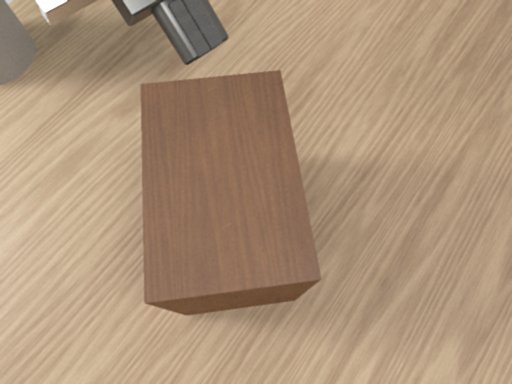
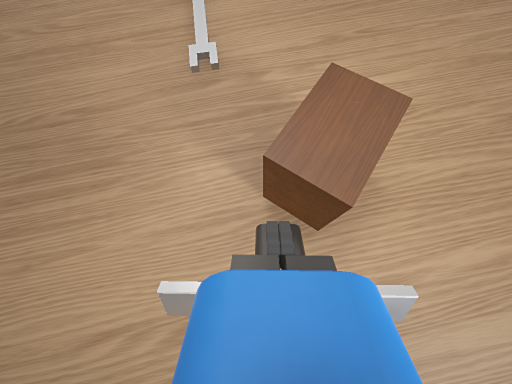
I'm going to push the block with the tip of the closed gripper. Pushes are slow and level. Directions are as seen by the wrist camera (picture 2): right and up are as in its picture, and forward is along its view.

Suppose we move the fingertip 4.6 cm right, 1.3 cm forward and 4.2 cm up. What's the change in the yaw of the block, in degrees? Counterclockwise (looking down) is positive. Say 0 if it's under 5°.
23

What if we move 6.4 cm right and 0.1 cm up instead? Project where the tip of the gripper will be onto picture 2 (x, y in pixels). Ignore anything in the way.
(378, 227)

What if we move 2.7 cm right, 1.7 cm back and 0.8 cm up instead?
(328, 219)
